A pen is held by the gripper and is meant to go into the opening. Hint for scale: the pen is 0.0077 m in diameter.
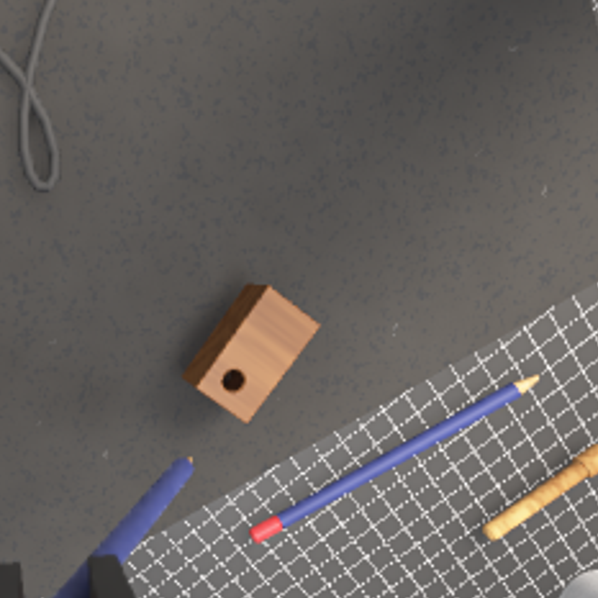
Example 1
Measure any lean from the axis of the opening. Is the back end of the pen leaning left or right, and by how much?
Left, 23.5°
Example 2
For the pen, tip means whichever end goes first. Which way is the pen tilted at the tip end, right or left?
Right
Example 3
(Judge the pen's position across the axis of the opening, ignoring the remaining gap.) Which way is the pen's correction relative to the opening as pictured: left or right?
Right
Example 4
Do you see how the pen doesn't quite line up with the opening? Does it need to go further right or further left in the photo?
It needs to go further right.
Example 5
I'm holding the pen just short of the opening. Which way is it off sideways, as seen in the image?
Left.
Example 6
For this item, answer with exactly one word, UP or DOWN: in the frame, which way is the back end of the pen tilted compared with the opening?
DOWN
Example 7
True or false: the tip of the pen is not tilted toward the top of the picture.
False
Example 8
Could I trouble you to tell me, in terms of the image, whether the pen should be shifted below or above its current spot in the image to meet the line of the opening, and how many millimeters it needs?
Above, 21 mm
